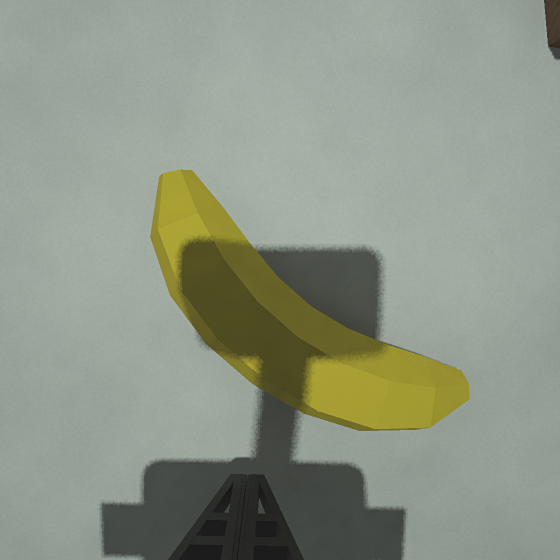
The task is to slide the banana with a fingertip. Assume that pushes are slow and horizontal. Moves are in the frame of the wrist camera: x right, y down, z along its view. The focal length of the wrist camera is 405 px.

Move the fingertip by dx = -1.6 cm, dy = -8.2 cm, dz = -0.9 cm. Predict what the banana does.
It slides, and turns clockwise by about 20° (seen from above).
